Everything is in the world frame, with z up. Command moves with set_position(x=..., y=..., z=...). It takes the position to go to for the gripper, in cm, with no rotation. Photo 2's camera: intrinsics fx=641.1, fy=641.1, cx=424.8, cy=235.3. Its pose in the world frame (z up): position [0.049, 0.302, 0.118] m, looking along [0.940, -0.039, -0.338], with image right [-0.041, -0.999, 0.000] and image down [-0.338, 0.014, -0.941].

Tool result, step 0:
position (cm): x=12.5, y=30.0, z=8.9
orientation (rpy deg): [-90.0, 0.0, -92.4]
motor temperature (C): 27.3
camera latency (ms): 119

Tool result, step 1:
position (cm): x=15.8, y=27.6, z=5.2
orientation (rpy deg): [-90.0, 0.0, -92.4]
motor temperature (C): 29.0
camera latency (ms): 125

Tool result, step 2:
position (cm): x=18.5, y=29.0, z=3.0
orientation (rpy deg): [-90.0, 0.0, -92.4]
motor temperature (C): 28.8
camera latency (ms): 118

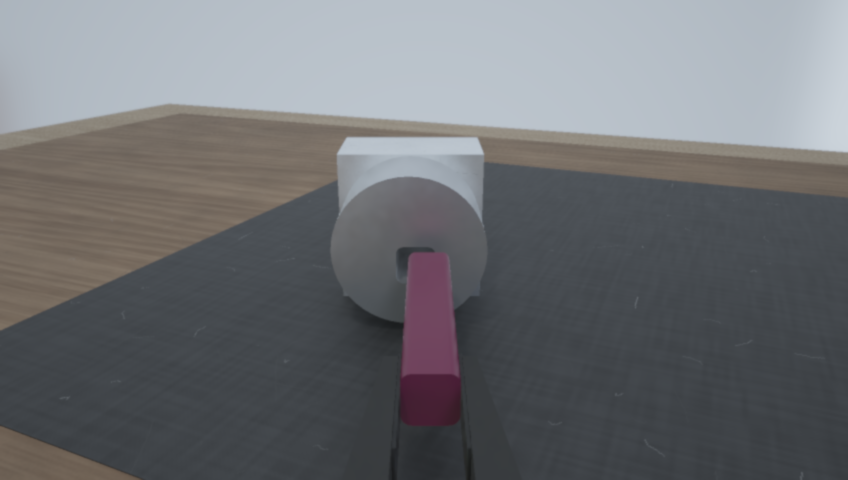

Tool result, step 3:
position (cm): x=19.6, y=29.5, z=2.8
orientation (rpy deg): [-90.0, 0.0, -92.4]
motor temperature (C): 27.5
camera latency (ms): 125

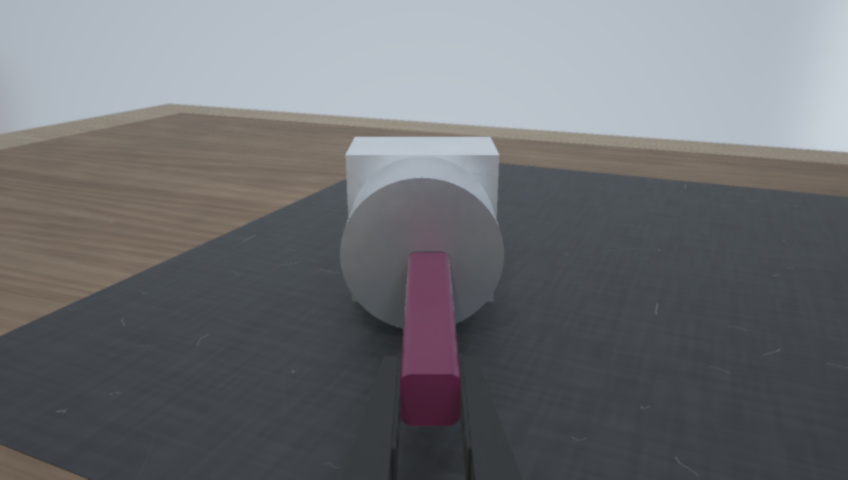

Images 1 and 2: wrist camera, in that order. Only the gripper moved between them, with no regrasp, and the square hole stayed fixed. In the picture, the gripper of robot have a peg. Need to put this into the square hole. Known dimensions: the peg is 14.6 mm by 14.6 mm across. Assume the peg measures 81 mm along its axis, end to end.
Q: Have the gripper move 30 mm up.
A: set_position(x=19.6, y=29.5, z=5.8)
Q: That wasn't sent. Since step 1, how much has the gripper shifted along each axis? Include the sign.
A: x=3.8, y=1.9, z=-2.4
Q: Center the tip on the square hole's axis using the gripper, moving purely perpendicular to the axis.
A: set_position(x=19.6, y=29.5, z=2.8)
